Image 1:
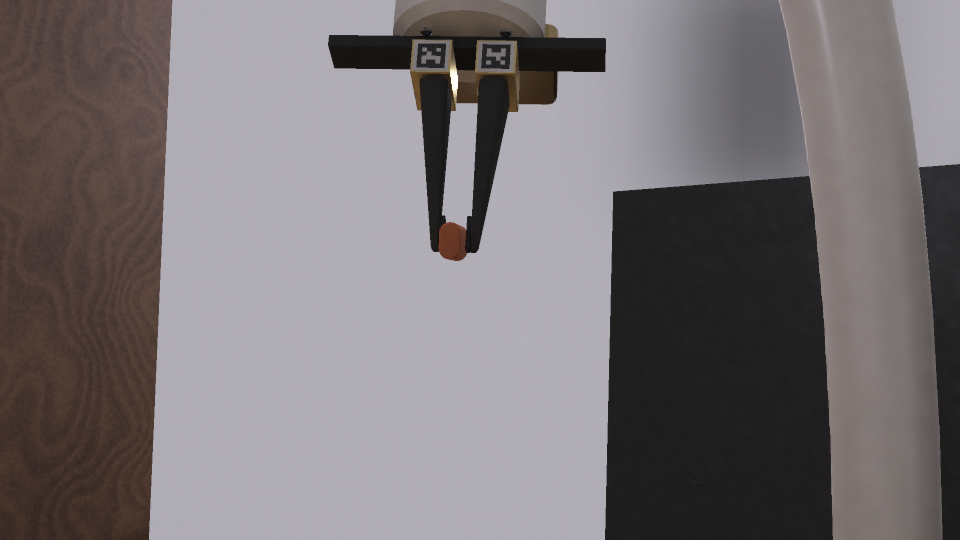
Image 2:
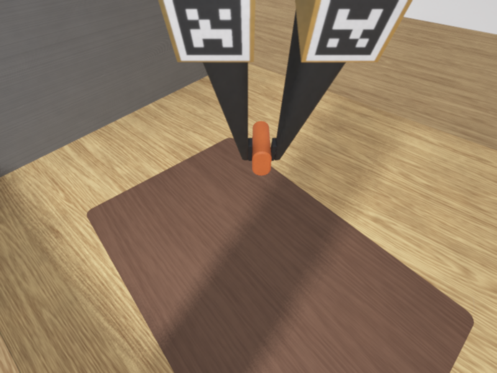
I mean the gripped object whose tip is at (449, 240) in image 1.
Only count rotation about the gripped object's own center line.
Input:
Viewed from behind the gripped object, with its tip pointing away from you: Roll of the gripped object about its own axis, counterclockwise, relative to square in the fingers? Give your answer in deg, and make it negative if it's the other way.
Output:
0
